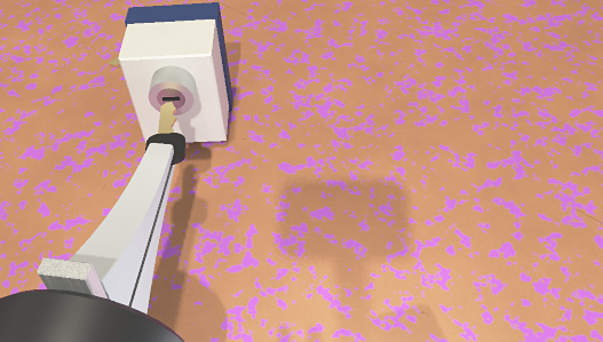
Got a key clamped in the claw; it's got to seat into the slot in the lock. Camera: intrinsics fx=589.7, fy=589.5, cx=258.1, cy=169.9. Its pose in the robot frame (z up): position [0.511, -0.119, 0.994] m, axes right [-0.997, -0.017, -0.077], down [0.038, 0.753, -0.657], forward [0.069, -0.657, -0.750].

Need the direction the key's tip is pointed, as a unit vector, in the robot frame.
[0.07, -1.00, -0.04]

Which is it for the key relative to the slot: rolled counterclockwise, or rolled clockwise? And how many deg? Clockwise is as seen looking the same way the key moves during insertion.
clockwise, 3 degrees

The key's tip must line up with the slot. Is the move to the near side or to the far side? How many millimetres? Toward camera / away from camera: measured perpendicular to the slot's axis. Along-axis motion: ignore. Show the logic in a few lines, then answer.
Tip at (169, 103), slot at (171, 99)
Gap along the axis ≈ 4.3 mm
Pushed straight in, it lands at (170, 97)
Its miss has a component of 1.1 px to the near side
Scale that way ≈ 1.44 px/mm
Offset = 1.1 / 1.44 = 0.8 mm
Final answer: far side, 0.8 mm

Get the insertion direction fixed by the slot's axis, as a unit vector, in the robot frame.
[0.00, -1.00, 0.00]

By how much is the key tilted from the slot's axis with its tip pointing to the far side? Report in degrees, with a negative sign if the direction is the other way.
3

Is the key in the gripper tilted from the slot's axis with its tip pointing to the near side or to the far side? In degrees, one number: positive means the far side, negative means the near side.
3

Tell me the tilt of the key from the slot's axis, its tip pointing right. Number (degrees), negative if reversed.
-3

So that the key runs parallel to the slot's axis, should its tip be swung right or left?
right
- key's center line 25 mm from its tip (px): (166, 137)
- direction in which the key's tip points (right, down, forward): [-0.05, -0.72, 0.69]
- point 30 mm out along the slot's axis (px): (163, 141)
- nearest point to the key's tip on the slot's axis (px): (170, 104)
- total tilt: 4 degrees
